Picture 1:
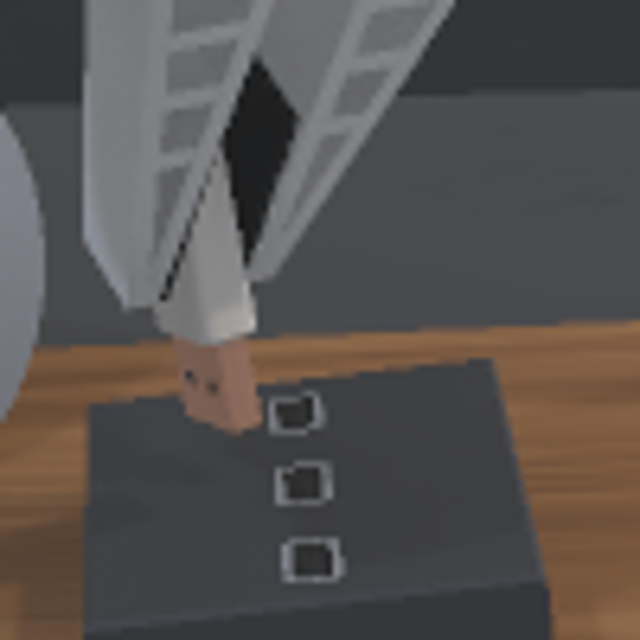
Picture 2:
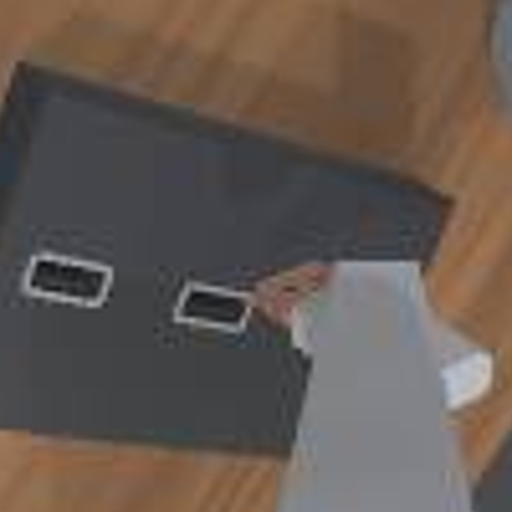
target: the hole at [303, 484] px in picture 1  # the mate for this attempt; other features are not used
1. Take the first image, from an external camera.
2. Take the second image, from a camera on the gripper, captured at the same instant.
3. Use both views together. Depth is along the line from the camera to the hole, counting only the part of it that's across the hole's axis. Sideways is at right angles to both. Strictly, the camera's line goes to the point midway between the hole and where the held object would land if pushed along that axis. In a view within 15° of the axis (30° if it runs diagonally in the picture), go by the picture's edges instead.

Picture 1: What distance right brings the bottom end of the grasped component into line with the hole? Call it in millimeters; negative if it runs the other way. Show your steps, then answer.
Tip at (224, 420), hole at (303, 484)
Gap along the axis ≈ 7.4 mm
Pushed straight in, it lands at (231, 476)
Its miss has a component of 69.9 px left
Scale that way ≈ 7.87 px/mm
Offset = 69.9 / 7.87 = 8.9 mm
Answer: +8.9

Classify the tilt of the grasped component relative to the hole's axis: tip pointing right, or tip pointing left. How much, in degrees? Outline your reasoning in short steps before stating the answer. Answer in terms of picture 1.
Tip at (224, 420)
20 mm back along its center line: (195, 269)
If it were straight, that would be at (204, 267)
The difference has a component of 9.2 px left
At about 7.86 px/mm, that's 9.2 / 7.86 = 1.2 mm
Its tail end leans asin(1.2 / 20) = 3° that way, so its tip points right
Answer: Right, 3 degrees

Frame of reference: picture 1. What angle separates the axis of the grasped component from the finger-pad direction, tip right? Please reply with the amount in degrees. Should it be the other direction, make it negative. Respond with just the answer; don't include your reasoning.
+6

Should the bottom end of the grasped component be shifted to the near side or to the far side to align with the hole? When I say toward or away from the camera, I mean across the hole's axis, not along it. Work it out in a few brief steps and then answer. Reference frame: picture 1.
Picture 1: tip at (224, 420), hole at (303, 484)
Picture 2: tip at (286, 283), hole at (214, 307)
Let g be the gap along the axis, d the offset away from picture 1's camera, and s the offset to the right in picture 1
s ≈ -8.9 mm
In picture 1 it looks 9.0 mm out along the axis: 0.95 g + 0.32 d = 9.0
In picture 2 it looks 6.1 mm out along the axis: 0.64 g + 0.69 d + 0.33 s = 6.1
Solving: g = 7.4 mm, d = 6.3 mm
Answer: Near side

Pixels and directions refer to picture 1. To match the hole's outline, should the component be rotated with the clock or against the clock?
with

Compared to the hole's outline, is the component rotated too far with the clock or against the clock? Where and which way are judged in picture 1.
against
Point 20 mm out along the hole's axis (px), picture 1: (283, 330)
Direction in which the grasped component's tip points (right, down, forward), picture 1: [0.19, 0.98, 0.08]
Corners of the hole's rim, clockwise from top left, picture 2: (189, 288), (250, 299), (239, 326), (178, 315)
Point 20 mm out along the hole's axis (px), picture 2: (278, 362)
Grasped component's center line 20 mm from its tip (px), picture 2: (359, 329)
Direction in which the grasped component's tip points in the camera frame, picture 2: [-0.59, -0.25, 0.77]
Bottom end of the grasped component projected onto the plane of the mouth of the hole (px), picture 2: (263, 265)
